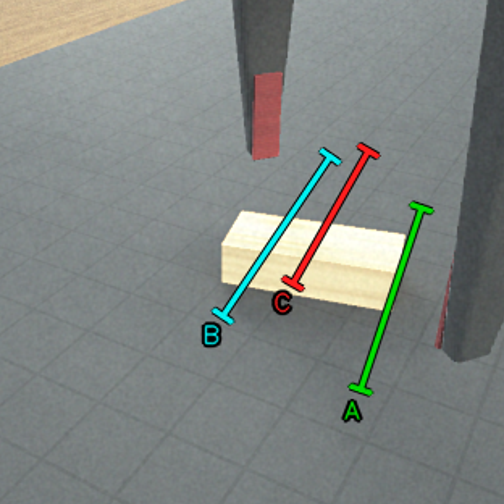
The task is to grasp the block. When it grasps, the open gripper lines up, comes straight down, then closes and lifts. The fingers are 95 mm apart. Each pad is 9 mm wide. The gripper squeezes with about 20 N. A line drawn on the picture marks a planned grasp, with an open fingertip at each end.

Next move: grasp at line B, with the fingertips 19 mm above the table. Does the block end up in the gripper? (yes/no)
no
